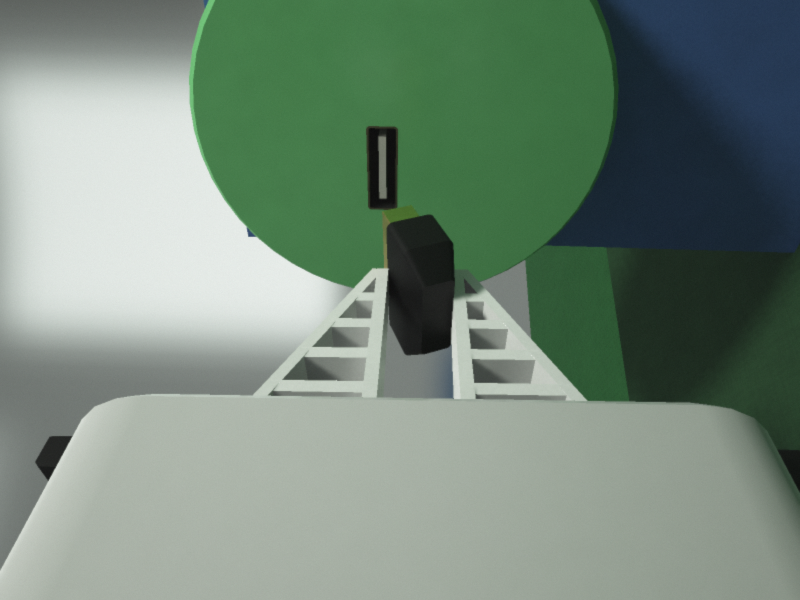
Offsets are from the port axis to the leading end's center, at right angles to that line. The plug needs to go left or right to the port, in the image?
Left
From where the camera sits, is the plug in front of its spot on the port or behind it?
in front
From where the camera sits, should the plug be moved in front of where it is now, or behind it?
behind
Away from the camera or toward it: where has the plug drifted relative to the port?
Toward it
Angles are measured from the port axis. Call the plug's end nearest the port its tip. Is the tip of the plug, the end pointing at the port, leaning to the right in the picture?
No
